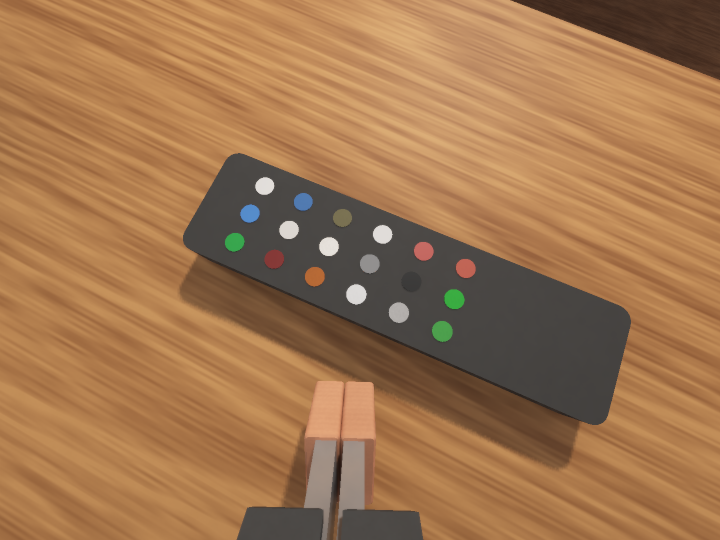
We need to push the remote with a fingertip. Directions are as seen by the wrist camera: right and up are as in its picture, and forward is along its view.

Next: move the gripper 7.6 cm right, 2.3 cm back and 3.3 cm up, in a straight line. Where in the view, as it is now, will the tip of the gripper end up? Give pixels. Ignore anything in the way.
(619, 325)

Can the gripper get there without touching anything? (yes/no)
yes
